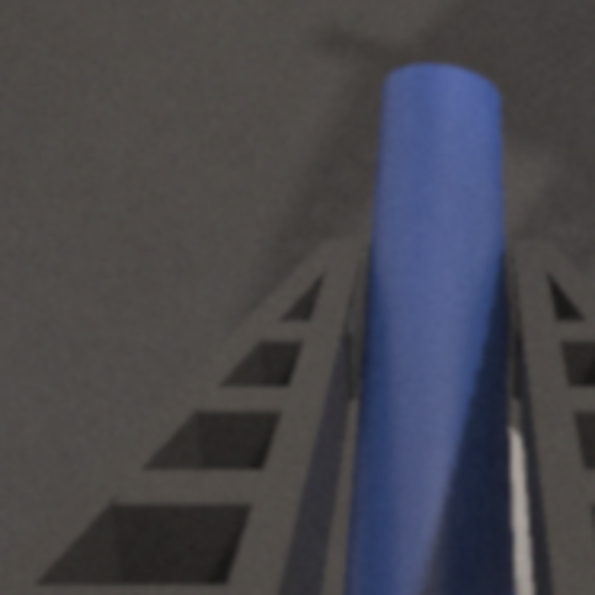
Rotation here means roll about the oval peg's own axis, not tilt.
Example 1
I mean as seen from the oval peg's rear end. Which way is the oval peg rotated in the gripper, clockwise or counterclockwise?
clockwise
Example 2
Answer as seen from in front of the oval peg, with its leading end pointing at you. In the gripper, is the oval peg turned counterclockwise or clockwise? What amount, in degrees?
counterclockwise, 17°
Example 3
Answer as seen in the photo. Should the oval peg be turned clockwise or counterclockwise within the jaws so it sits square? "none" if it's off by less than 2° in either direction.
counterclockwise
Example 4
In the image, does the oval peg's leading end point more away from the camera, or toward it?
away
